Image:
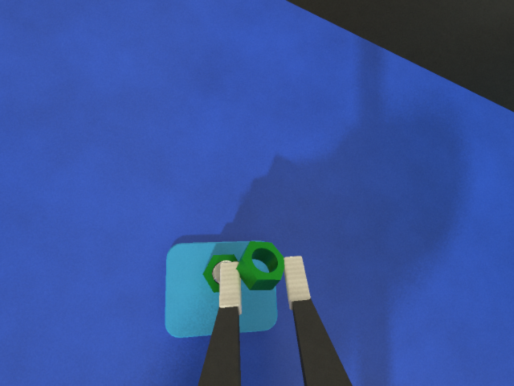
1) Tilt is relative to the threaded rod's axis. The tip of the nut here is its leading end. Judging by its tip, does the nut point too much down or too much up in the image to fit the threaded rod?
down
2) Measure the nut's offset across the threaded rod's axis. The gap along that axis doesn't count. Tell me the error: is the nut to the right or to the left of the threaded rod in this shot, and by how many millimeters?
To the right, 11.2 millimeters
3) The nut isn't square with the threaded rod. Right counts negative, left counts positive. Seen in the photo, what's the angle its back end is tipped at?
-11.9°
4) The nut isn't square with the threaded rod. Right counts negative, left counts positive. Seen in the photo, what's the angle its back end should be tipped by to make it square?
11.9°
